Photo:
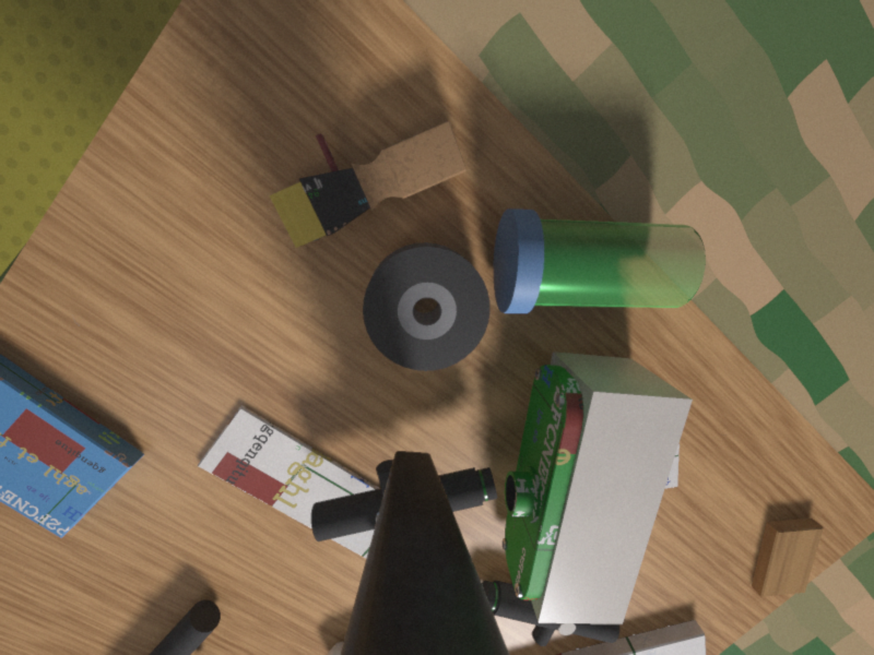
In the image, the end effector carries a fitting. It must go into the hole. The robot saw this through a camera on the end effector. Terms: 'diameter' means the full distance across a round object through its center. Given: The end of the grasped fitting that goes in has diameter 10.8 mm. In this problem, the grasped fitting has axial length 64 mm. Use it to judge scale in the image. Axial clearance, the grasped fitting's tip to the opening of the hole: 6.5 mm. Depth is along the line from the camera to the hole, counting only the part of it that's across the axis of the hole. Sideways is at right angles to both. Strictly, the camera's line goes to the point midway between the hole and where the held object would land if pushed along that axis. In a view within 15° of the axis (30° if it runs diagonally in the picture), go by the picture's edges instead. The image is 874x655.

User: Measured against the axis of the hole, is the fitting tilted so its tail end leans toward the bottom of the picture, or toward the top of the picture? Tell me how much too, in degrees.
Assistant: down, 14.5°

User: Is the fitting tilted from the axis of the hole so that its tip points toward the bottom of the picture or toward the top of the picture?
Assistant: up

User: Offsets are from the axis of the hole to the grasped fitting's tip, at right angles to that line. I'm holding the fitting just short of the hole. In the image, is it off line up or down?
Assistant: up

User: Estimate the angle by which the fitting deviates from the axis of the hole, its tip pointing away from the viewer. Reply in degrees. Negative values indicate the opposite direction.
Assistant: -12.0

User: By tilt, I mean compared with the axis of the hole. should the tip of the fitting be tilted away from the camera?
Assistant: yes

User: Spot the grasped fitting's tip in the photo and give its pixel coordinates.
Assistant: (493, 482)

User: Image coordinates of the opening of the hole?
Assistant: (510, 492)

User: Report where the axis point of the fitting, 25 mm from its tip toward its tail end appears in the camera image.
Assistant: (424, 497)

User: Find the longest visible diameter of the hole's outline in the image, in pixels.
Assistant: 37 px

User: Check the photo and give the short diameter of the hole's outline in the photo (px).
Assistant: 10 px

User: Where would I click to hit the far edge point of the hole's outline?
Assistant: (505, 492)

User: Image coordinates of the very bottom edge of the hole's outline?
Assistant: (510, 511)

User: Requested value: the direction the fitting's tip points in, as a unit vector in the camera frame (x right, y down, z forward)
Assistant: [0.98, -0.22, 0.00]

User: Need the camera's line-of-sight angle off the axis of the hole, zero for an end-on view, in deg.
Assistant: 73.1°

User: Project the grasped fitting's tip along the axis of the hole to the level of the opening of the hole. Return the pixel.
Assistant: (511, 483)

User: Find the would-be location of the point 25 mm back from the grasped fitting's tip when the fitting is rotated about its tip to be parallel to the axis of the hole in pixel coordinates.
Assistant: (423, 478)

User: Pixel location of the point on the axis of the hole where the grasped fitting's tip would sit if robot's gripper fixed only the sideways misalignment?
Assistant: (492, 492)
